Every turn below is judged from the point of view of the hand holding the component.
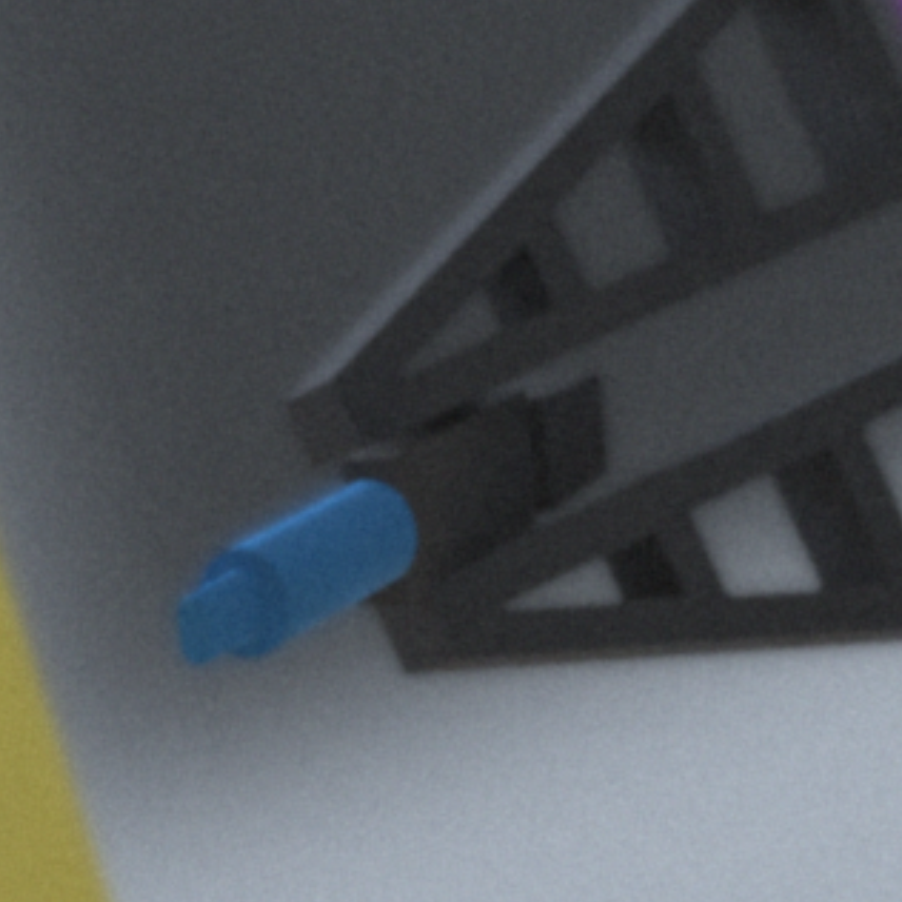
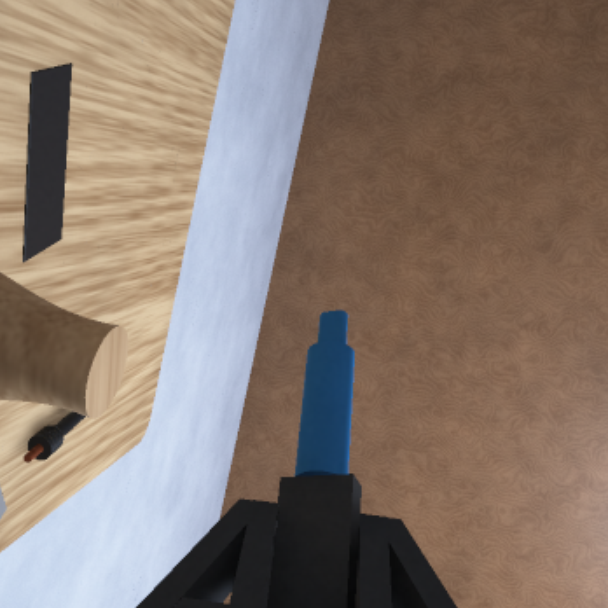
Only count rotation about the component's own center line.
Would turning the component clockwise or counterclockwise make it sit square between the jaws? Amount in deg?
clockwise, 21 degrees
